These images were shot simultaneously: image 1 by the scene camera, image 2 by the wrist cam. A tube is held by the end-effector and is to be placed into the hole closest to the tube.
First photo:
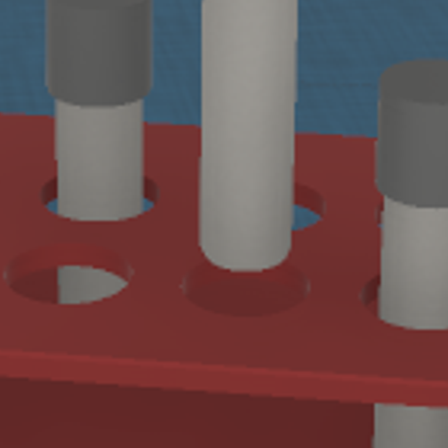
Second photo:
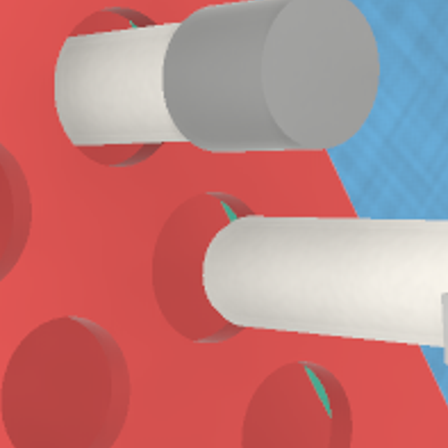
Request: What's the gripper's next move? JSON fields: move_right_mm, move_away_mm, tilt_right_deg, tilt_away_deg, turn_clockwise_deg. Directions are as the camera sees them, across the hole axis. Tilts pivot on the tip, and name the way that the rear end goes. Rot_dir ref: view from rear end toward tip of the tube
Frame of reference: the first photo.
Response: {"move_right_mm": 0.1, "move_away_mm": -0.1, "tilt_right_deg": 0, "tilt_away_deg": 0, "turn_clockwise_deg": 0}
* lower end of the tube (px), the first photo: (245, 251)
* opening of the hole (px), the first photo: (245, 285)
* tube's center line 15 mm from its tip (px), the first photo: (248, 114)
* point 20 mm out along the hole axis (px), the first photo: (249, 103)
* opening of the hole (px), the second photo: (212, 267)
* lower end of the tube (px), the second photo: (241, 270)
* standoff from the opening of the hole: 3.8 mm
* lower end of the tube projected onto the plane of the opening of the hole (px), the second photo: (212, 269)
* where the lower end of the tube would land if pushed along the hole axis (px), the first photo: (245, 284)
